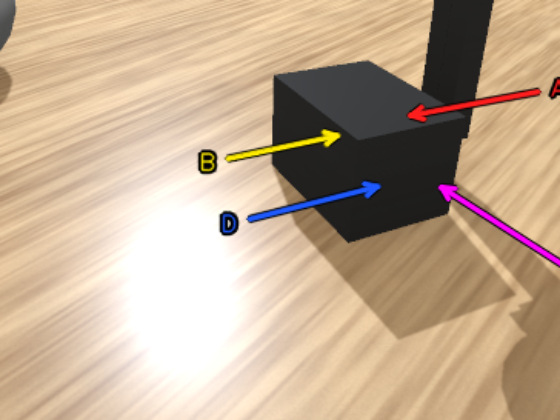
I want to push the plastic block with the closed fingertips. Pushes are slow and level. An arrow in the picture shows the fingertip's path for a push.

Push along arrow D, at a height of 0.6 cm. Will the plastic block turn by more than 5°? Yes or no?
Yes
